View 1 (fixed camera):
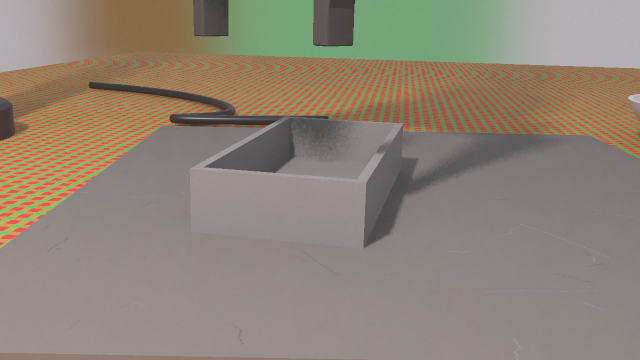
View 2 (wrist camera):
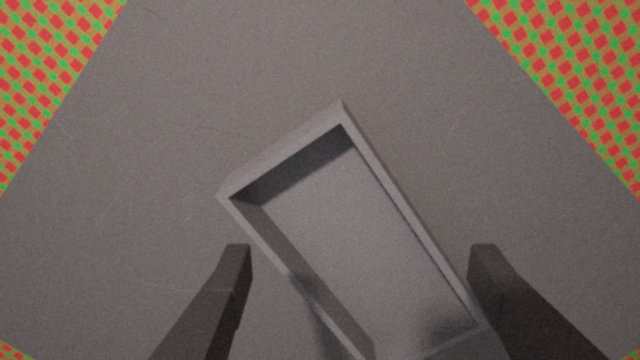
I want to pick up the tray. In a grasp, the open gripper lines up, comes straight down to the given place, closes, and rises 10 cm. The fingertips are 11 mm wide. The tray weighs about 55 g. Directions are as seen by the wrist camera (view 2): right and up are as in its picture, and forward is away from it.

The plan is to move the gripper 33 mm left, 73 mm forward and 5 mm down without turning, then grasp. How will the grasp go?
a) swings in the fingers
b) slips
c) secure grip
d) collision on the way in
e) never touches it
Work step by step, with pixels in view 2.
Open fingertips: [212, 240] and [348, 240]
Their height above the table: 7 mm
Way in: clear.
The fingers overlap it by 18 mm from their tips.
Width at the pads: 12 mm
Once gripped, the pads press on it head-on.
Weight: about 55 g
Center of mass: [359, 247], 40 mm horizontally from the middle of where it's gripped
The pads can hold that.
Answer: c

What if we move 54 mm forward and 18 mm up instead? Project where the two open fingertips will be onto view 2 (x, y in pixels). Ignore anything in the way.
[272, 199] and [423, 198]

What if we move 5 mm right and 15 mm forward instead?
[272, 253] and [466, 253]

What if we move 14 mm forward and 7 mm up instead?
[258, 235] and [452, 235]

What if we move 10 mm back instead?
[246, 268] and [481, 269]
